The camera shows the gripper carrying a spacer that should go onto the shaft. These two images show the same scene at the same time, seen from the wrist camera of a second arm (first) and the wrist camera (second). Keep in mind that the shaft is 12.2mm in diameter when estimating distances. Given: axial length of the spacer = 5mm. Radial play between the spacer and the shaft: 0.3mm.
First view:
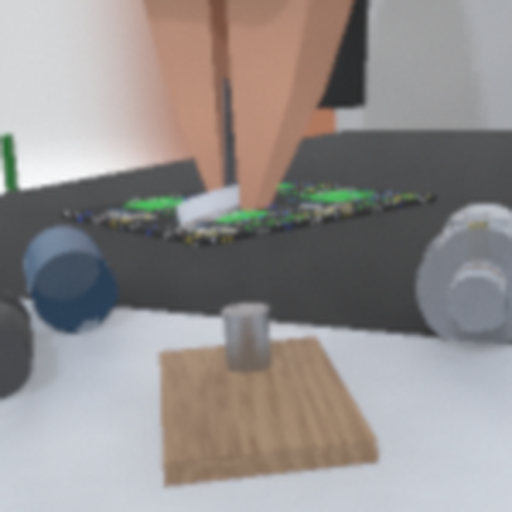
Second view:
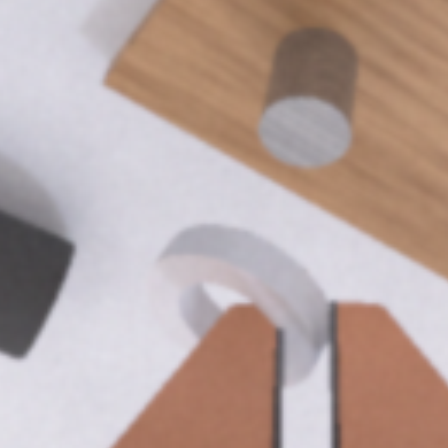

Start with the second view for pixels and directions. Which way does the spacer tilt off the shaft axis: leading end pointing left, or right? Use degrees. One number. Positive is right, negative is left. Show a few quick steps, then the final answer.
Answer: Leading end at (248, 291)
10 mm back along its center line: (207, 357)
If it were straight, that would be at (235, 361)
The difference has a component of 28.5 px left
At about 9.17 px/mm, that's 28.5 / 9.17 = 3.1 mm
Its back end leans asin(3.1 / 10) = 18° that way, so its leading end points right
So: 18
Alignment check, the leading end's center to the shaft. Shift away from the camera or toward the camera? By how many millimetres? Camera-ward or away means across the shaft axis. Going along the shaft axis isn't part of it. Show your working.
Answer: The second view: leading end at (248, 291), shaft at (304, 133)
The first view: leading end at (221, 214), shaft at (245, 309)
Let g be the gap along the axis, d the offset away from the second view's camera, and s the offset to the right in the second view
s ≈ -3.4 mm
In the second view it looks 19.1 mm out along the axis: 0.66 g + 0.75 d + 0.01 s = 19.1
In the first view it looks 25.1 mm out along the axis: 0.97 g - 0.12 d - 0.21 s = 25.1
Solving: g = 25.5 mm, d = 3.1 mm
So: Toward, 3.1 mm
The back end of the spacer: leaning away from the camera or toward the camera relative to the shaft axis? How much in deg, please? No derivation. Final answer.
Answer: Away, 4°
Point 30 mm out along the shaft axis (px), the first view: (237, 196)
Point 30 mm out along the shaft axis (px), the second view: (275, 310)
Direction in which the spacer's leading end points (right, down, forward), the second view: [0.41, -0.60, 0.68]
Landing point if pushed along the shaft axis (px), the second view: (276, 145)
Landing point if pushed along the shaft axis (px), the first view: (229, 309)
